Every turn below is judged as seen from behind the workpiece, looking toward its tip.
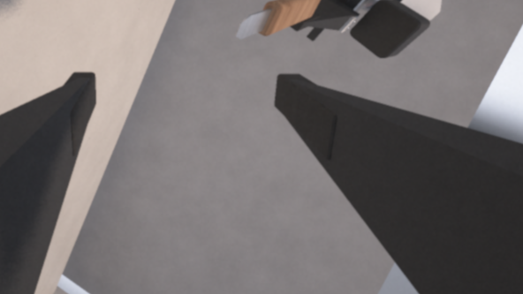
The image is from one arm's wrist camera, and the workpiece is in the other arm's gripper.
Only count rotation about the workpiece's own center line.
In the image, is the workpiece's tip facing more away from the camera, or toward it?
Toward

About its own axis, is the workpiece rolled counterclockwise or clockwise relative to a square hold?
Clockwise
